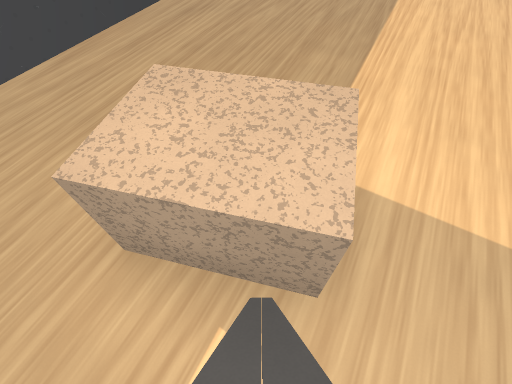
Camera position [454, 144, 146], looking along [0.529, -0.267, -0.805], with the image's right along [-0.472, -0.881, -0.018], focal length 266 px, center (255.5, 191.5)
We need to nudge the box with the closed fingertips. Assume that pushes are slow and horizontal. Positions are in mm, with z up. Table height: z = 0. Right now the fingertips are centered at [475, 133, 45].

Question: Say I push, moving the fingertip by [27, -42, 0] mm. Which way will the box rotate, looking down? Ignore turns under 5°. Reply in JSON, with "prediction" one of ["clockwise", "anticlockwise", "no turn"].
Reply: {"prediction": "anticlockwise"}

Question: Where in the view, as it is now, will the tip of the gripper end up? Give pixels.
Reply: [312, 202]
